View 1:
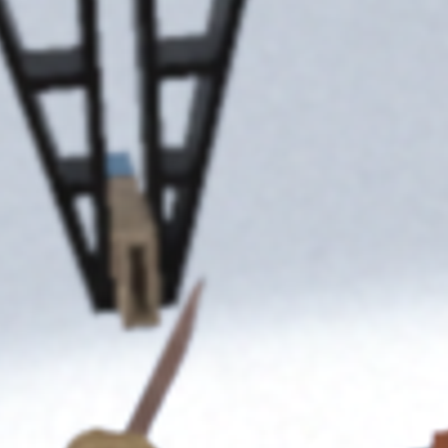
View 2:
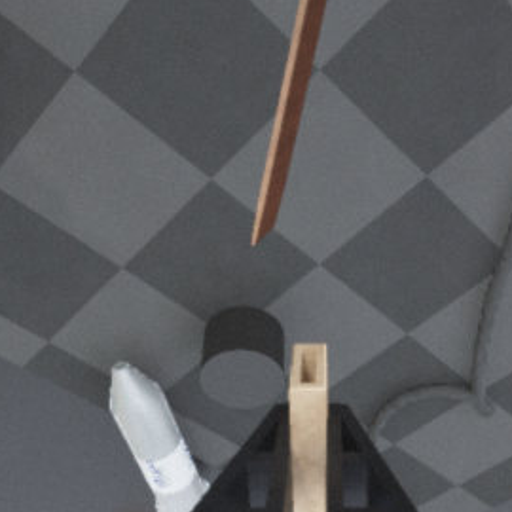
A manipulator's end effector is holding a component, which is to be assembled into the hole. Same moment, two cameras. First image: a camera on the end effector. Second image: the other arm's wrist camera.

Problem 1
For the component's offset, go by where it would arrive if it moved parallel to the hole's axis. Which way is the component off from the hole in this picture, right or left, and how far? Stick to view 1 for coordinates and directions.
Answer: Right, 8 mm
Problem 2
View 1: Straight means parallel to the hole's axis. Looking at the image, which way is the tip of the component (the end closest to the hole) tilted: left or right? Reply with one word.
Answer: right
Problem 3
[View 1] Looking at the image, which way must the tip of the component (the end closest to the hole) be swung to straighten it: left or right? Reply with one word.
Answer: left
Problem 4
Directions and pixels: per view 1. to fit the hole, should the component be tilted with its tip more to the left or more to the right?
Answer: left
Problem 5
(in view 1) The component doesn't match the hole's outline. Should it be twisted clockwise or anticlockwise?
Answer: anticlockwise
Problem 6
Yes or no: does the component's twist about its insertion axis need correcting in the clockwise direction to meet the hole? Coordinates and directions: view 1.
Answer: No
